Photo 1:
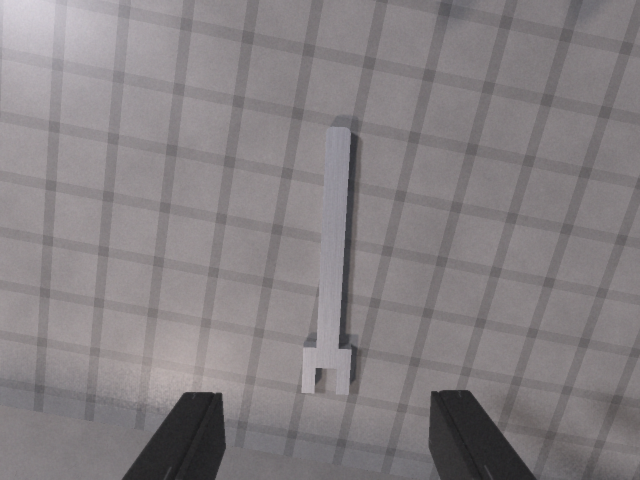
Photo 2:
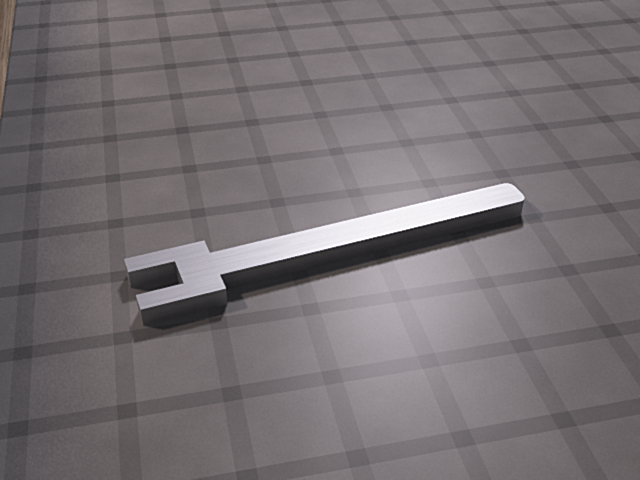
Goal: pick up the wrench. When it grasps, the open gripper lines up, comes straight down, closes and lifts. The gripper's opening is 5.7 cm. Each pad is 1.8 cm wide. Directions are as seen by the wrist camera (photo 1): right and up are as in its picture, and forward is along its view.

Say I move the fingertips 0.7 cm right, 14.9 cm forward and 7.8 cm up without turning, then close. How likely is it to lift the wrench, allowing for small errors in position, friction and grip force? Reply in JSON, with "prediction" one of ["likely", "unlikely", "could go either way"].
{"prediction": "could go either way"}

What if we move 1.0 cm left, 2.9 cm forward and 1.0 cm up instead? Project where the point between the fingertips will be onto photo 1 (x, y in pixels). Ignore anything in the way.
(296, 352)

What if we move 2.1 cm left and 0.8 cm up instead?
(251, 391)

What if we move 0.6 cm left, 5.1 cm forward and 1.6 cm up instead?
(310, 323)

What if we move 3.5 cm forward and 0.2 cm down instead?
(324, 379)

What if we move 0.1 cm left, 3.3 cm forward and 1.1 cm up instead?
(321, 346)

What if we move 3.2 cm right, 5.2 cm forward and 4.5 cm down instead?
(400, 467)
